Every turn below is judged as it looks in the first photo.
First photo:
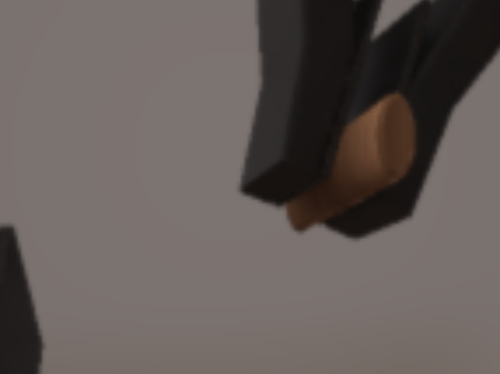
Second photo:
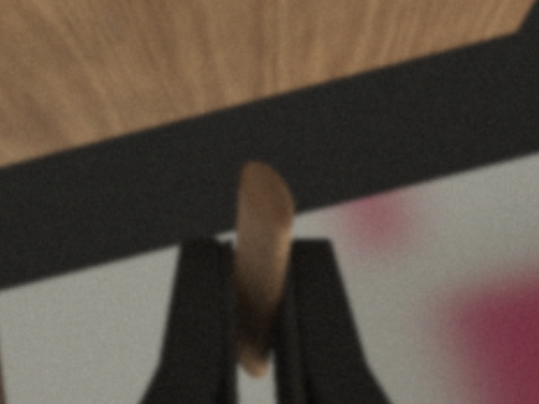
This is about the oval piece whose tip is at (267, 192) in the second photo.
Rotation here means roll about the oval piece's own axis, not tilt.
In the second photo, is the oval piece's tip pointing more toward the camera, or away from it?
toward
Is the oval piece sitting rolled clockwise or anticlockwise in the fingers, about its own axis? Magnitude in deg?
anticlockwise, 15°
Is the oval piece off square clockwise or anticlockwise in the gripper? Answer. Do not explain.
anticlockwise
